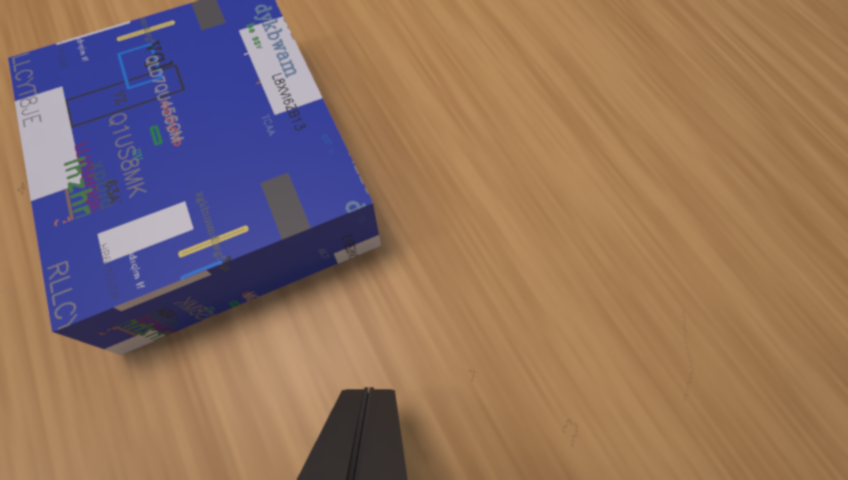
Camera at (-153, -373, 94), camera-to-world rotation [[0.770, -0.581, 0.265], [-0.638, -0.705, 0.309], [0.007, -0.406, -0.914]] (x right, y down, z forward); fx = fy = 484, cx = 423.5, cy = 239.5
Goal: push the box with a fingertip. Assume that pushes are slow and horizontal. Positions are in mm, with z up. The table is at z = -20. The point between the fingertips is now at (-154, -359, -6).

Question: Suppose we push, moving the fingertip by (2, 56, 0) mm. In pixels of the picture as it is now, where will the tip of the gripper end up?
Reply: (229, 200)

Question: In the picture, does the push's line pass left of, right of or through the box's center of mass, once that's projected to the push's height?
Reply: Through it

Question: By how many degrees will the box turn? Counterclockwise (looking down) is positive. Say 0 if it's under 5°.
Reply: 0
